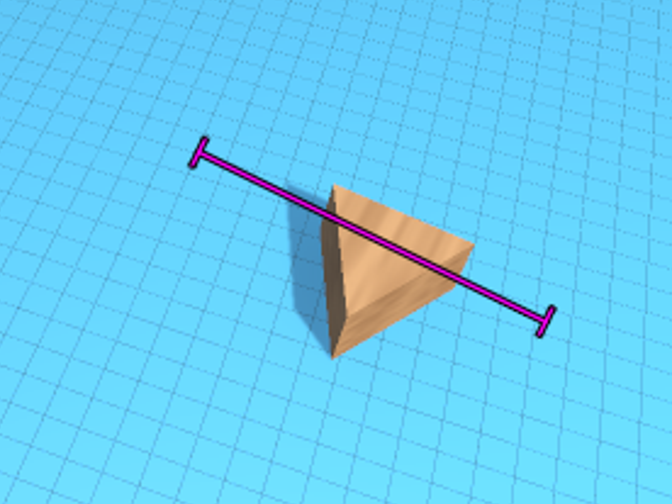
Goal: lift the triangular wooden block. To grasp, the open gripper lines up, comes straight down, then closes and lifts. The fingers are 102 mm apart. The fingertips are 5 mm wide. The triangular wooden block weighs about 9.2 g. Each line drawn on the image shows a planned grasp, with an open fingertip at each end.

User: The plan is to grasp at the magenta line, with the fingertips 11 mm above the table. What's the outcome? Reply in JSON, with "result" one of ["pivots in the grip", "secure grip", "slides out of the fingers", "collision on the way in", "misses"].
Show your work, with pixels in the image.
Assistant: Open fingertips: (198, 152) and (545, 321)
Way in: clear.
The fingers overlap it by 9 mm from their tips.
Width at the pads: 36 mm
Once gripped, the pads press on it about 5° from head-on.
Weight: about 9.2 g
Center of mass: (376, 268), 9 mm horizontally from the middle of where it's gripped
The pads can hold that.
Answer: {"result": "secure grip"}
